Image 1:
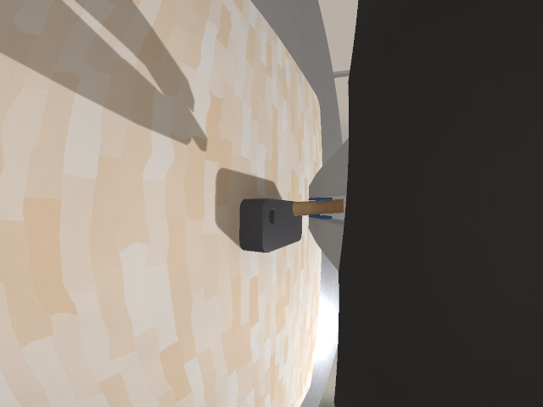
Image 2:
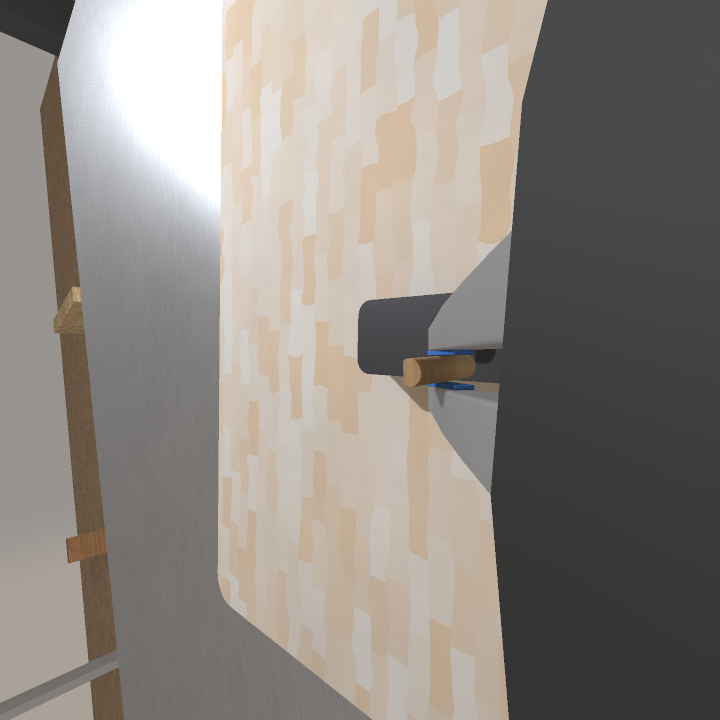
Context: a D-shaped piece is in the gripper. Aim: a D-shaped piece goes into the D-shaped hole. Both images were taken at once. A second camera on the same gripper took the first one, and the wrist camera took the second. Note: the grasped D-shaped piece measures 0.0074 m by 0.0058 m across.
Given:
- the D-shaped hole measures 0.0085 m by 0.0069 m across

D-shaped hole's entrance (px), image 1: [272, 216]
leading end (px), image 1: [294, 208]
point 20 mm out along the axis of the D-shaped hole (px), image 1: [306, 217]
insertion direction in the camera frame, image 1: [-0.91, 0.00, 0.42]
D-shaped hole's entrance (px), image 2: [482, 351]
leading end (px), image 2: [464, 365]
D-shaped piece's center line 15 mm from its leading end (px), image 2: [436, 369]
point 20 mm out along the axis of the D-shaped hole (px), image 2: [450, 350]
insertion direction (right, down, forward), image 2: [0.68, 0.00, 0.73]
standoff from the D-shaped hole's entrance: 13.8 mm
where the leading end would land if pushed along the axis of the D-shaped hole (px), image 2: [485, 365]
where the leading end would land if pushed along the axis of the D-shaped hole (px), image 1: [271, 208]
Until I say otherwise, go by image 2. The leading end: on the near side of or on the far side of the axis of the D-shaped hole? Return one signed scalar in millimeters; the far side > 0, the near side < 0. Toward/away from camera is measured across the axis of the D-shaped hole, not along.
-1.0
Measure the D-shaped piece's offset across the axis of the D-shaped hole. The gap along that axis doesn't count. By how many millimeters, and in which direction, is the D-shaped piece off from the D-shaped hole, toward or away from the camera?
1.0 mm toward the camera
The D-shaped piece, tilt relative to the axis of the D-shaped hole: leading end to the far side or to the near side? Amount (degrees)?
near side, 1°
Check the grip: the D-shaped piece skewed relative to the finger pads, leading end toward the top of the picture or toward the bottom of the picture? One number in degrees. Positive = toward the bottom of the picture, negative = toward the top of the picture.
-3
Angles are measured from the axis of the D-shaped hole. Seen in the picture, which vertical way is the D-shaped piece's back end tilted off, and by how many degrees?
Down, 3°
